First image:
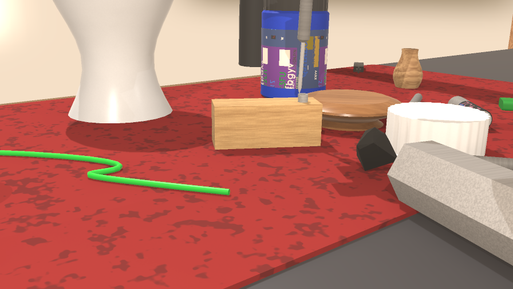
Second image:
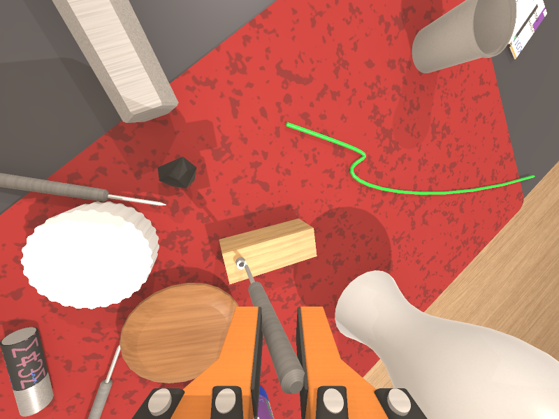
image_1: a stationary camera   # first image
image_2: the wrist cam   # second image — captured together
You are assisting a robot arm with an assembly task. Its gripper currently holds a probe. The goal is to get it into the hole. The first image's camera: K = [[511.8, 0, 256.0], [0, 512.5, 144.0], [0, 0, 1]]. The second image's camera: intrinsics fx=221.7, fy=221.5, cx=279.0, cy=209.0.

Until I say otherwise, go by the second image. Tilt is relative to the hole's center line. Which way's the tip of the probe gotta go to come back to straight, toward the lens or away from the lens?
Toward
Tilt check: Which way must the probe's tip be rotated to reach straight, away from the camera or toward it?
The tip must be rotated 6° toward the camera.
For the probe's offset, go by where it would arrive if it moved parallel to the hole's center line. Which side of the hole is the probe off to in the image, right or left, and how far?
Right, 2.2 mm
